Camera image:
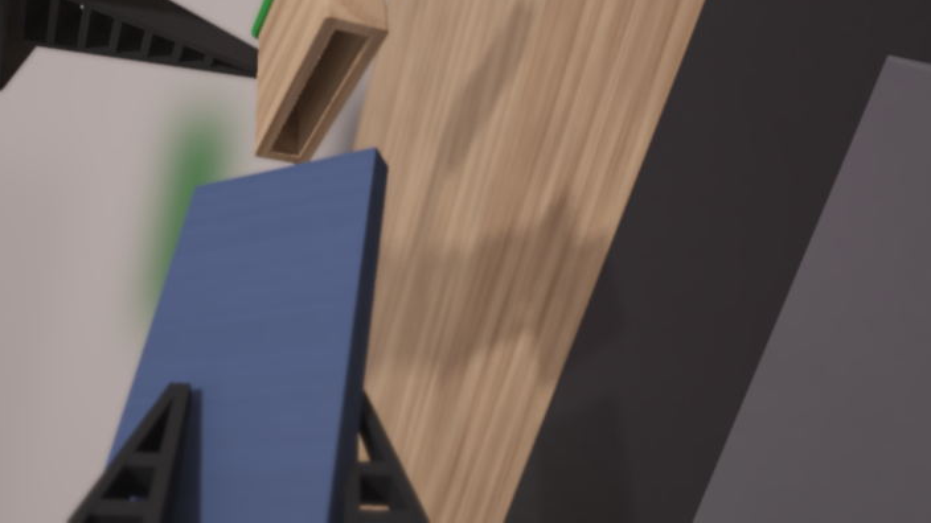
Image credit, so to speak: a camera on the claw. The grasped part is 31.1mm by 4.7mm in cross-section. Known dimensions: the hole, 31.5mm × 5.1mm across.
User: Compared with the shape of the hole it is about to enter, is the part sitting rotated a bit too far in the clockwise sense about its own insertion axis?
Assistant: Yes
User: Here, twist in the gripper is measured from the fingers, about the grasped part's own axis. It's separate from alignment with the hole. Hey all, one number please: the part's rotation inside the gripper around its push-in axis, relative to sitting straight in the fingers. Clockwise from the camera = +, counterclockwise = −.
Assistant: -28°
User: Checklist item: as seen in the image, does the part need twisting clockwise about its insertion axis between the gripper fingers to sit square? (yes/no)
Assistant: Yes
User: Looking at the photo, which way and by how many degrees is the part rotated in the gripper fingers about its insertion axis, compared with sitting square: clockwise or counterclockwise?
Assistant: counterclockwise, 28°
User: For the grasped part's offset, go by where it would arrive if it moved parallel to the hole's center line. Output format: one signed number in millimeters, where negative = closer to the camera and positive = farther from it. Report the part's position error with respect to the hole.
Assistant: 3.7
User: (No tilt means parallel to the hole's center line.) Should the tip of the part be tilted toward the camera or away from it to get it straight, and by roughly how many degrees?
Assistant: Toward the camera, 7°
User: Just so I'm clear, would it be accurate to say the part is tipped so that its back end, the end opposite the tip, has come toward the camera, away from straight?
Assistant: Yes
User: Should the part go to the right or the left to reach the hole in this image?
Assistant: The right
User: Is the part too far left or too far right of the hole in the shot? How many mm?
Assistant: Left, 4.2 mm
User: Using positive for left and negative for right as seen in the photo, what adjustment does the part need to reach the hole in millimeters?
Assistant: -4.2 mm
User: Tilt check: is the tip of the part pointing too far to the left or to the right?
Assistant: right
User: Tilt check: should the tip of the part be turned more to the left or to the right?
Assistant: left
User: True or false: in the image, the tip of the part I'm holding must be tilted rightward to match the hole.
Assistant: False
